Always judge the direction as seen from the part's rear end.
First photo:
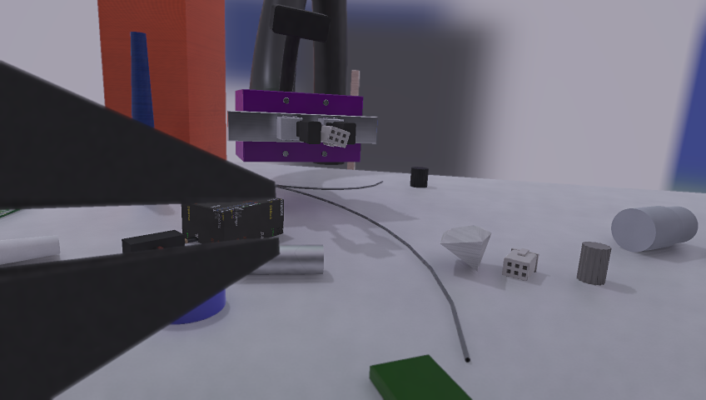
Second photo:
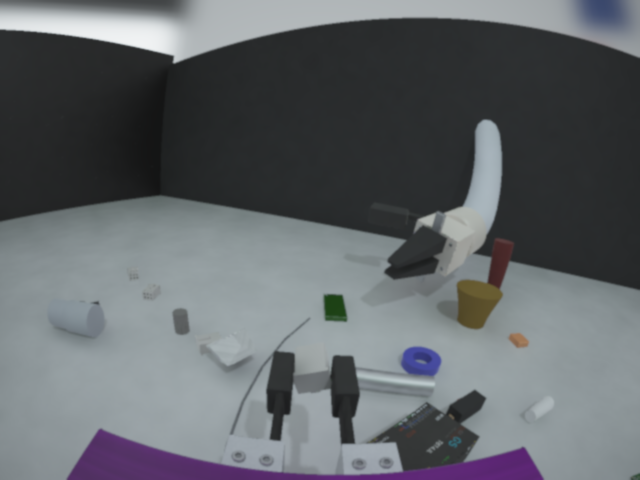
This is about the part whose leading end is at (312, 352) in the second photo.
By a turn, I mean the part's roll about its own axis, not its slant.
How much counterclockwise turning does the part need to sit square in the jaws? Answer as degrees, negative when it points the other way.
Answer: -17
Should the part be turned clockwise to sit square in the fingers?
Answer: Yes
